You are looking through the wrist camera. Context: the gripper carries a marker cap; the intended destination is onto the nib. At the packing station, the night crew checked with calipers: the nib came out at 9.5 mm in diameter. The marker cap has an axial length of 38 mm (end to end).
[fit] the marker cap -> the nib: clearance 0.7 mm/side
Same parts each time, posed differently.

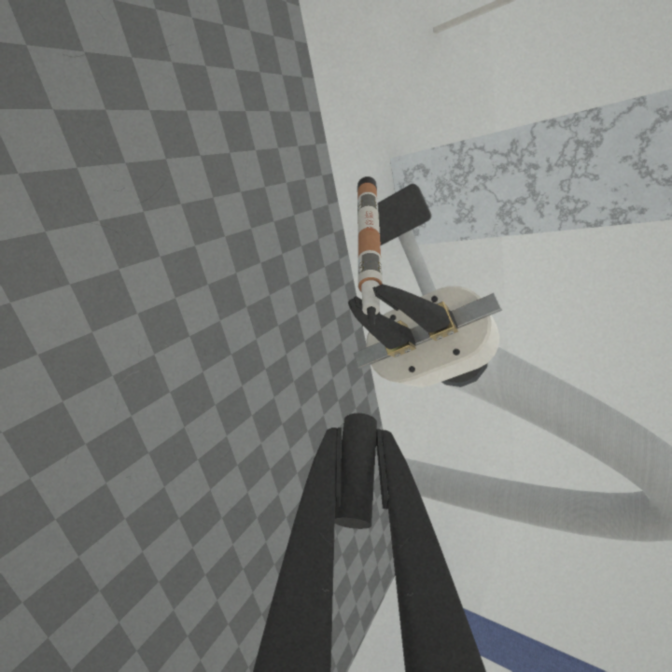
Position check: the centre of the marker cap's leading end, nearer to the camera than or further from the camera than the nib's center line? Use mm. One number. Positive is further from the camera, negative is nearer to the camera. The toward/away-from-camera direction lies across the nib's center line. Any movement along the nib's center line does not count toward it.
-1.1
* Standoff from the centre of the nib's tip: 50.9 mm

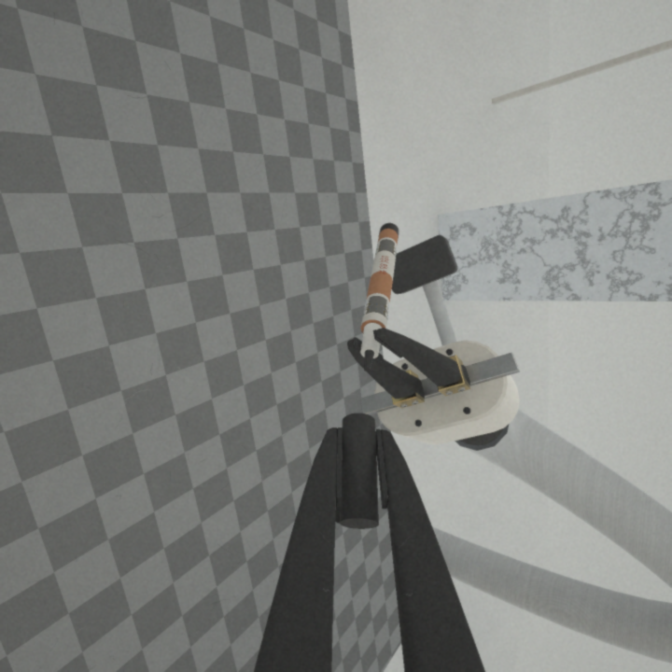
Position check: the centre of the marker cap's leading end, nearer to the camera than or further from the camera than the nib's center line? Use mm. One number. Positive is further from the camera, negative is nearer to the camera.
-3.6
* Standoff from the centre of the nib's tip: 30.6 mm

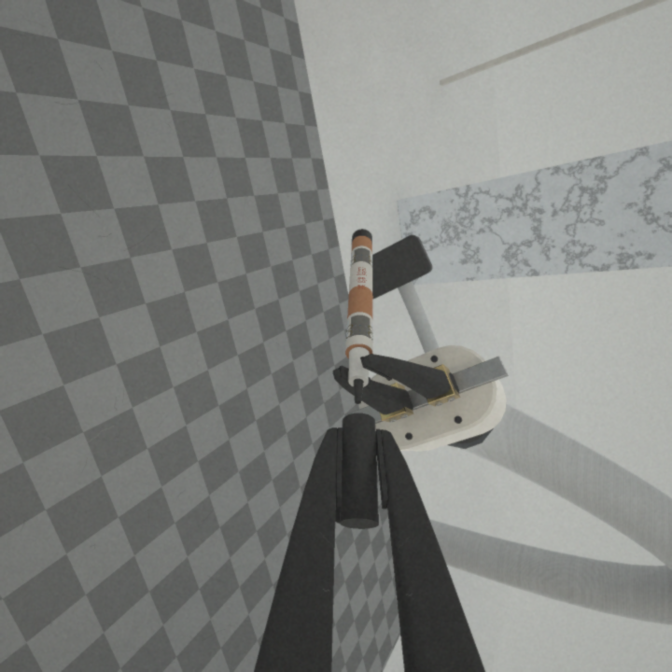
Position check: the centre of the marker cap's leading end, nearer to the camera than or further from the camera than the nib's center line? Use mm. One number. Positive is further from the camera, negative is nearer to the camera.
-2.0
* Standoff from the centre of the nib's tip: 10.2 mm

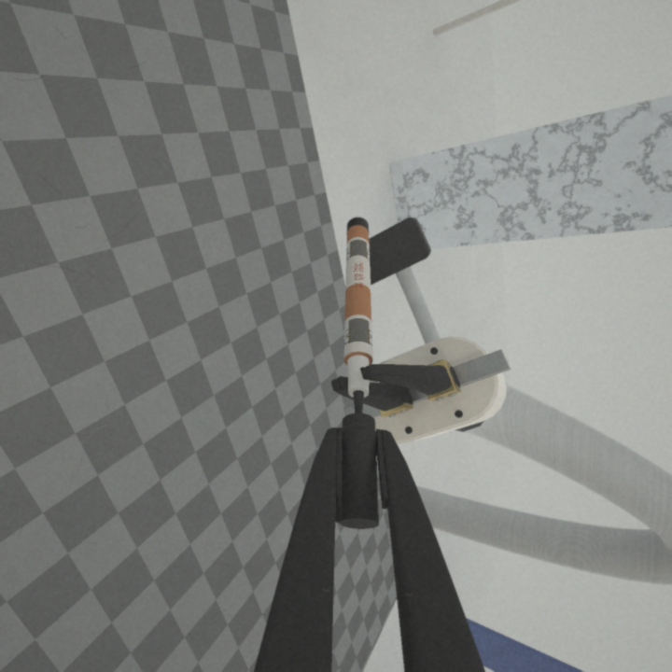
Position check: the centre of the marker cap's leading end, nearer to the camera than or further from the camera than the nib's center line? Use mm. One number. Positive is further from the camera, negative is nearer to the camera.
0.0
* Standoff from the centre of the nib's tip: 1.9 mm

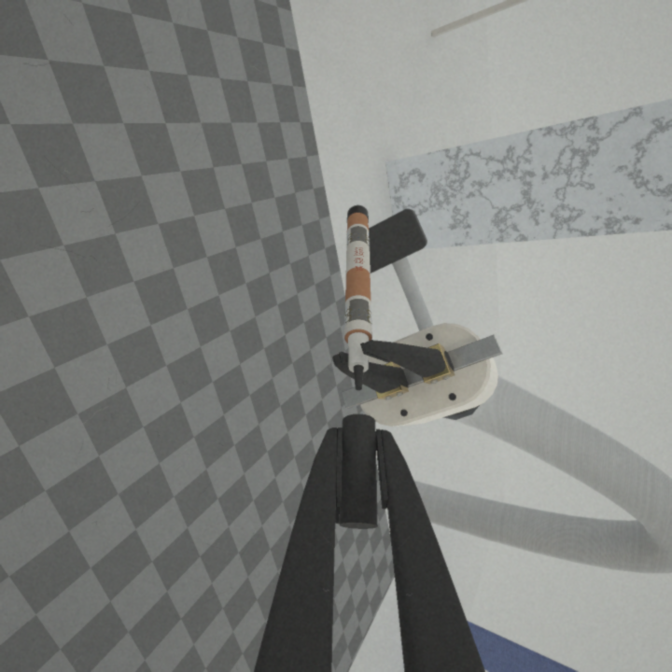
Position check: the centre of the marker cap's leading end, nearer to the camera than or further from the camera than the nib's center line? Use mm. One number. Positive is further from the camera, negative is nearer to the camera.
-0.6
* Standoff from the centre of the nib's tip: 15.0 mm

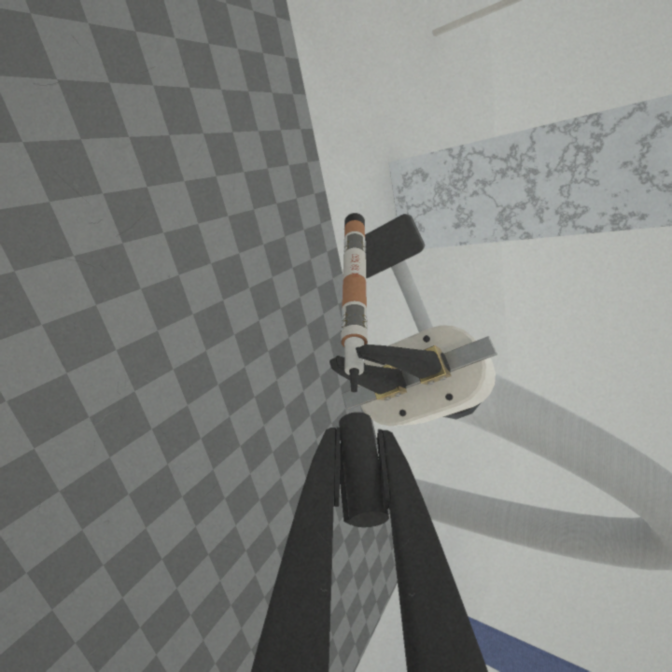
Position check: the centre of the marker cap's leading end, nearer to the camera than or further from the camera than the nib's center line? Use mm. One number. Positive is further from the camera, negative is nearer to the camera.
-7.6
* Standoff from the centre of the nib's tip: 18.7 mm

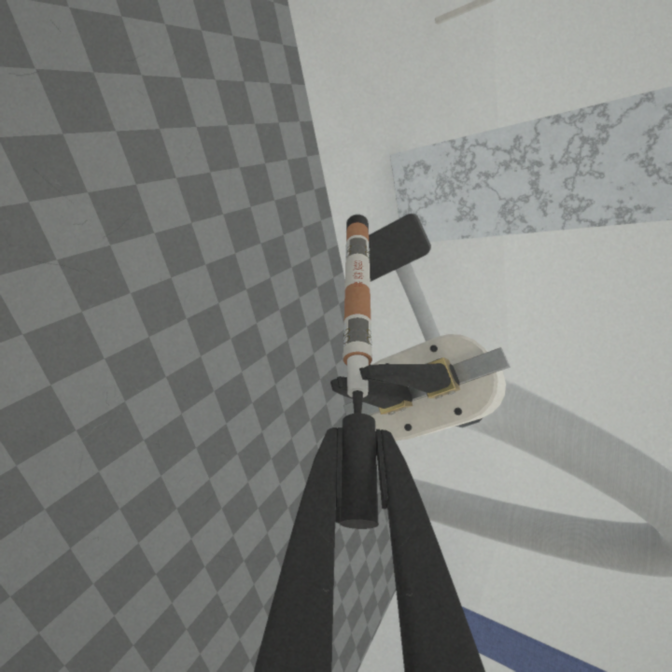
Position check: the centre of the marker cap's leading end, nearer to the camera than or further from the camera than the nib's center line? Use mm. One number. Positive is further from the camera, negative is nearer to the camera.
-0.5
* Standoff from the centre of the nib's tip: 1.9 mm

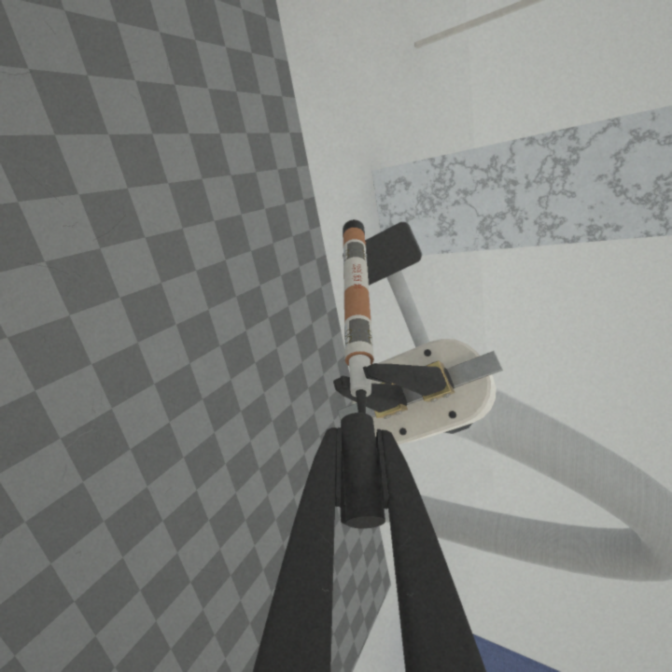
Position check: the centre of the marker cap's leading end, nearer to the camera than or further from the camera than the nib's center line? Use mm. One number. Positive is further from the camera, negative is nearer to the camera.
0.0
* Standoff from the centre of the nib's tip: 2.4 mm
